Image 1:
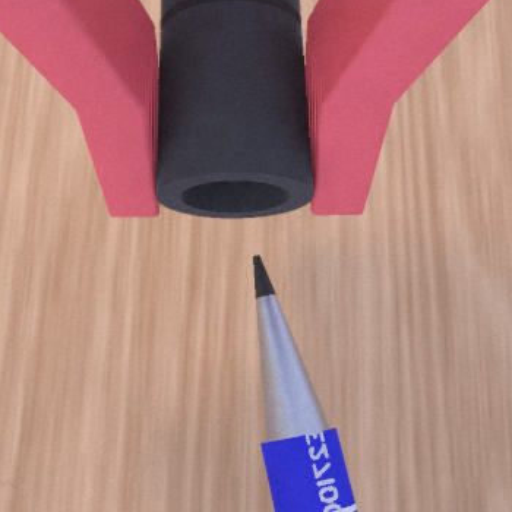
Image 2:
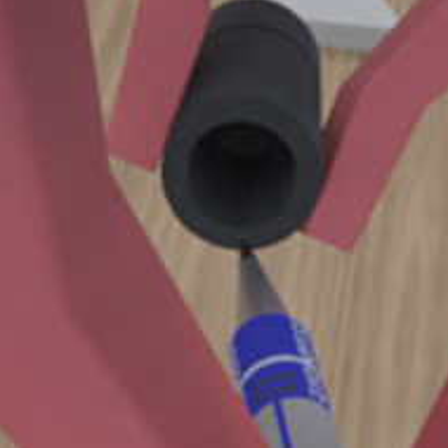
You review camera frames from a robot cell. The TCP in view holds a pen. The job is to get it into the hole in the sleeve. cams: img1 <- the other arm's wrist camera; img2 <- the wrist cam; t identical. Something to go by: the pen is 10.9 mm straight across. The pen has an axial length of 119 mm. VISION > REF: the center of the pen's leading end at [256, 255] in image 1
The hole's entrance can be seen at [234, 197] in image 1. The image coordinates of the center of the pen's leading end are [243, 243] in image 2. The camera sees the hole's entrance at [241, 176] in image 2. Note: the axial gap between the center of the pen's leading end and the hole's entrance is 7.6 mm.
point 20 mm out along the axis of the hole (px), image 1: [237, 334]
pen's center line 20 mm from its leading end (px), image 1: [288, 392]
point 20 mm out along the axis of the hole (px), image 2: [234, 239]
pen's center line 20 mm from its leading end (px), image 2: [263, 322]
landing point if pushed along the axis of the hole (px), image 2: [245, 219]
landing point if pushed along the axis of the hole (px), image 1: [254, 208]
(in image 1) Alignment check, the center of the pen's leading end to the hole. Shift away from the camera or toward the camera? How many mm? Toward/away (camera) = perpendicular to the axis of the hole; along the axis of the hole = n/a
toward, 6.1 mm
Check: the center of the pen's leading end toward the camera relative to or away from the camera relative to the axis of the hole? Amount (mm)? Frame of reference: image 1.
away, 6.1 mm
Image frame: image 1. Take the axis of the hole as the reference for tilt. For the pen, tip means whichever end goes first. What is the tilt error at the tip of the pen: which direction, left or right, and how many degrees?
Left, 11°
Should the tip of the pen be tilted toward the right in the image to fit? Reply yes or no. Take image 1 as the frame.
yes
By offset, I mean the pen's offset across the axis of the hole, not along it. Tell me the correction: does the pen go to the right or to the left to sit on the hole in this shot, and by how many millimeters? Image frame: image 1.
To the left, 3.1 millimeters
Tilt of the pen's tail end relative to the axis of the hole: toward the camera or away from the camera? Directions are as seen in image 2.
away
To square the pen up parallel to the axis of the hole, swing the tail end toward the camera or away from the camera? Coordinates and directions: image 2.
toward
